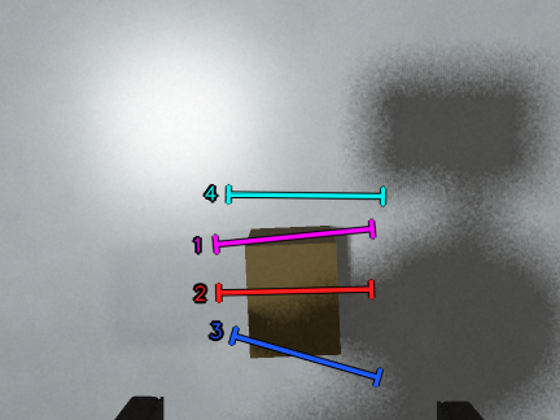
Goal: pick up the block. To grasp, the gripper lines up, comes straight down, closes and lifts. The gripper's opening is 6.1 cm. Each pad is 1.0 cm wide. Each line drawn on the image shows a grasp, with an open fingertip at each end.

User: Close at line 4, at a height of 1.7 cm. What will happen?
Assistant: The fingers miss it, and close on air.
